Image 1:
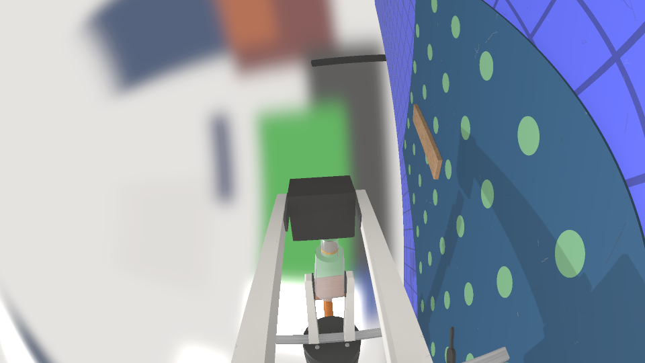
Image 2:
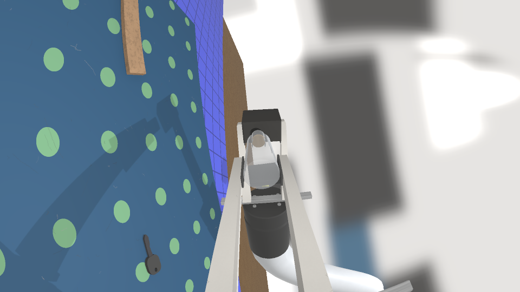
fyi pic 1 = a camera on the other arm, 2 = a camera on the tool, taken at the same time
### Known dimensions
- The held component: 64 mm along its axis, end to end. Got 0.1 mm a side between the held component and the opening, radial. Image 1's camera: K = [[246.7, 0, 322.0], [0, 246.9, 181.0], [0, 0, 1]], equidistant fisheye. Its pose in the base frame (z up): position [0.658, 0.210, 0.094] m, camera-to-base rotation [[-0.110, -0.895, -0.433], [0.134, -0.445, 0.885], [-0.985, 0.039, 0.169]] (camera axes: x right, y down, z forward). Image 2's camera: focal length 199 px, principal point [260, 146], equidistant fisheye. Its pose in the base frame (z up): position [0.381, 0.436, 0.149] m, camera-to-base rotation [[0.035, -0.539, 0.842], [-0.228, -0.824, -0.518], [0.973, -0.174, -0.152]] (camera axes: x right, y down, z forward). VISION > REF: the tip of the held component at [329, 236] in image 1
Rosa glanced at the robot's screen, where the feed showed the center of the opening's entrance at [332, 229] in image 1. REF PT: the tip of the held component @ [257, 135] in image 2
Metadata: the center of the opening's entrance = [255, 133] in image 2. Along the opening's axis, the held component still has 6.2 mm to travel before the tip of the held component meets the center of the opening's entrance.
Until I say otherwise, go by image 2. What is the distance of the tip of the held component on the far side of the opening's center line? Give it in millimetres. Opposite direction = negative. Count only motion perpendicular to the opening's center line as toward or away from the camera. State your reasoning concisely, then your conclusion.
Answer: Image 2: tip at [257, 135], opening at [255, 133]
Image 1: tip at [329, 236], opening at [332, 229]
Let g be the gap along the axis, d the offset away from image 2's camera, and s the offset to the right in image 2
s ≈ 2.0 mm
In image 2 it looks 2.1 mm out along the axis: 0.47 g + 0.88 d - 0.01 s = 2.1
In image 1 it looks 4.4 mm out along the axis: 0.79 g + 0.61 d + 0.06 s = 4.4
Solving: g = 6.1 mm, d = -0.8 mm
So: -0.8
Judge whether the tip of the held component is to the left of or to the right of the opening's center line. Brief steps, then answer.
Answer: Tip at [257, 135], opening at [255, 133]
Gap along the axis ≈ 6.2 mm
Pushed straight in, it lands at [257, 132]
Its miss has a component of 2.0 px to the right
Scale that way ≈ 0.99 px/mm
Offset = 2.0 / 0.99 = 2.0 mm
So: right
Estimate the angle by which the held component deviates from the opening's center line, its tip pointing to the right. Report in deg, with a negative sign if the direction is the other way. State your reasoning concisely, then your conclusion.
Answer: Tip at [257, 135]
50 mm back along its center line: [260, 163]
If it were straight, that would be at [259, 167]
The difference has a component of 1.5 px to the right
At about 1.31 px/mm, that's 1.5 / 1.31 = 1.1 mm
Its back end leans asin(1.1 / 50) = 1° that way, so its tip points to the left
So: -1
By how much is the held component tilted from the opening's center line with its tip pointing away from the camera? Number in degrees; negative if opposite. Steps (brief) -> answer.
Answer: Tip at [257, 135]
50 mm back along its center line: [260, 163]
If it were straight, that would be at [259, 167]
The difference has a component of 2.9 px nearer to the camera
At about 1.04 px/mm, that's 2.9 / 1.04 = 2.8 mm
Its back end leans asin(2.8 / 50) = 3° that way, so its tip points further from the camera
So: 3
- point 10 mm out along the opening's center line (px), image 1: [332, 240]
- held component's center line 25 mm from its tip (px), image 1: [329, 260]
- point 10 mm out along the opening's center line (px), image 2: [255, 138]
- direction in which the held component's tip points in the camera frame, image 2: [-0.05, -0.48, 0.88]
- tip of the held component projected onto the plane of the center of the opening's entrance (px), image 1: [329, 229]
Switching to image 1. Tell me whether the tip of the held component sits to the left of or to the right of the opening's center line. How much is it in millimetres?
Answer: 2.1 mm left
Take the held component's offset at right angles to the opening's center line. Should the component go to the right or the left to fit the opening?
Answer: It should go to the right.
